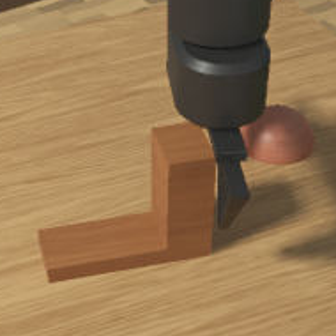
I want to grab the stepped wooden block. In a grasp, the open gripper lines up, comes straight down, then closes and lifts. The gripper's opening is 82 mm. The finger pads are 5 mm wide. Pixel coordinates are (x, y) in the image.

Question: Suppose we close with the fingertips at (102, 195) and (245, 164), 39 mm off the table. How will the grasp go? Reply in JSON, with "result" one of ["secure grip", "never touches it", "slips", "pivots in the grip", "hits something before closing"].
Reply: {"result": "secure grip"}
